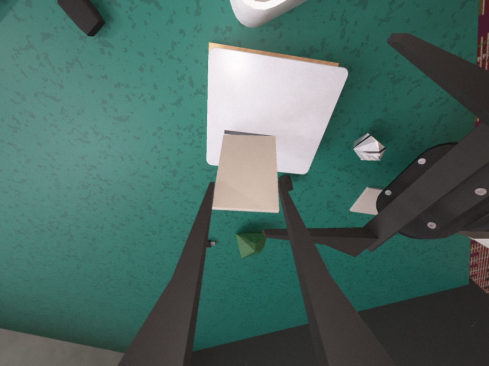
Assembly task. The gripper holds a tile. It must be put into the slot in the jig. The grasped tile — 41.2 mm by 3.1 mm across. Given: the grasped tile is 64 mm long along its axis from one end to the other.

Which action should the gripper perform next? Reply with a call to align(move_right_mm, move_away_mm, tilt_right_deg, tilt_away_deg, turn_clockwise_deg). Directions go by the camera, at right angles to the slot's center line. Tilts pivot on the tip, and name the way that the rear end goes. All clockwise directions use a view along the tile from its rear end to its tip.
align(-0.1, 1.9, 9, -22, 8)
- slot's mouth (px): [248, 134]
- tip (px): [249, 136]
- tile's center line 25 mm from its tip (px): [247, 161]
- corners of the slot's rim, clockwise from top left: [224, 129], [272, 135], [272, 139], [224, 133]
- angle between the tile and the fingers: 17.6 degrees
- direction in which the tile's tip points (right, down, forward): [0.07, -0.86, 0.51]
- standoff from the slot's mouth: 9 mm
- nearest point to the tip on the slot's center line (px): [249, 138]
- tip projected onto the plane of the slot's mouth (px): [248, 132]
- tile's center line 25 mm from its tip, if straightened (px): [251, 149]
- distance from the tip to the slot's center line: 2 mm
